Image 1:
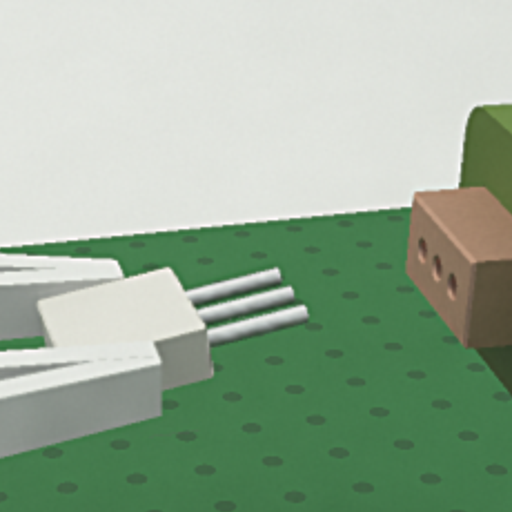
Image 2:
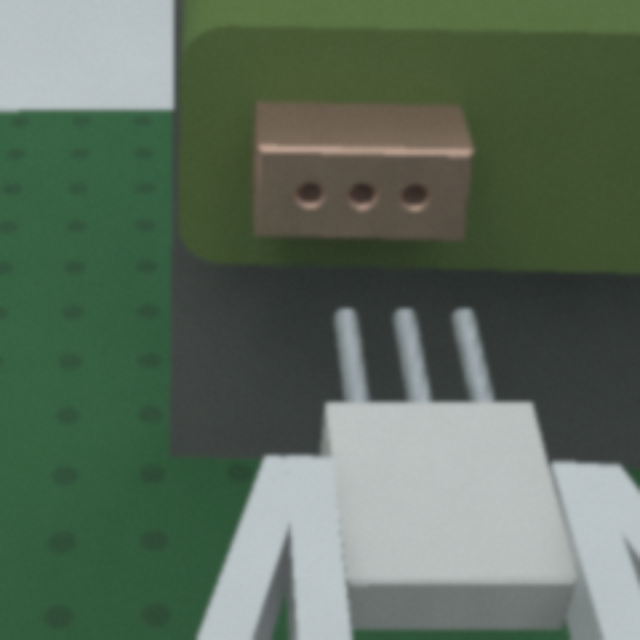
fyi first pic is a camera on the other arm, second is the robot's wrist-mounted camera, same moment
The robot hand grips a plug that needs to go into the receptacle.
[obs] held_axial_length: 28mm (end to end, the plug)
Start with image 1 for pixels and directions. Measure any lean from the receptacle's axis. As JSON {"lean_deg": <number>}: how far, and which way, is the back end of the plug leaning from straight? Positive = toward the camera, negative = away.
{"lean_deg": -2.2}
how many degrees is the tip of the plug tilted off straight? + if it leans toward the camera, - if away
+2.2°
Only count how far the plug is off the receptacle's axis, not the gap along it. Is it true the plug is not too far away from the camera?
Yes
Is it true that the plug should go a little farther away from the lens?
Yes
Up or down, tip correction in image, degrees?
Down 9.4°
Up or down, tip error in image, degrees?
Up 9.4°
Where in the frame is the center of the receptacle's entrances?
(436, 268)
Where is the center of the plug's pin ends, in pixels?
(291, 295)
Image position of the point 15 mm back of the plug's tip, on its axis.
(163, 328)
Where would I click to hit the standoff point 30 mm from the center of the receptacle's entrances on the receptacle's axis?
(179, 289)
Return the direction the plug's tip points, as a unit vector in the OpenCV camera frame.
[0.96, -0.26, 0.09]
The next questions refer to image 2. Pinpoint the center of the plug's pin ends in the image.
(404, 316)
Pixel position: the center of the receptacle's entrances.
(362, 196)
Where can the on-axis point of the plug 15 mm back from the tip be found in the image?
(430, 460)
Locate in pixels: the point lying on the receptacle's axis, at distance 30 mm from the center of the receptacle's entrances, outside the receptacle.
(396, 406)
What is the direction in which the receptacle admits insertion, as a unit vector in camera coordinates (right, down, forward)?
[0.03, -0.43, 0.90]
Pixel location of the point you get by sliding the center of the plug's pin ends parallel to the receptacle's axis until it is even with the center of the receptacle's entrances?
(383, 203)
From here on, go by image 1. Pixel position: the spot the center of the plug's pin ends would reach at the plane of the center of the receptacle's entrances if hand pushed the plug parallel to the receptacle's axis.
(442, 282)
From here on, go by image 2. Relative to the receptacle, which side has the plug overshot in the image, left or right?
Right
